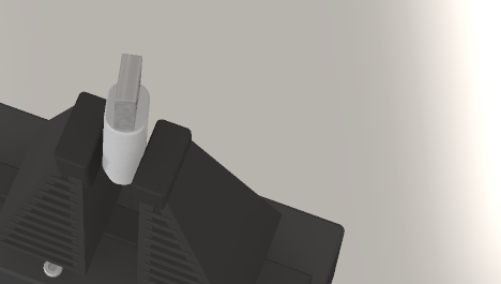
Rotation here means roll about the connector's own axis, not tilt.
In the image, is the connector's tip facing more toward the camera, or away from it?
Toward
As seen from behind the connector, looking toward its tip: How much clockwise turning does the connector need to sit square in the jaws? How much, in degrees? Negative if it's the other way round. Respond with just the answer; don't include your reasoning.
-14
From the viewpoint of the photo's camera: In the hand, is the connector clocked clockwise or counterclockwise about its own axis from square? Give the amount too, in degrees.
Counterclockwise, 14°
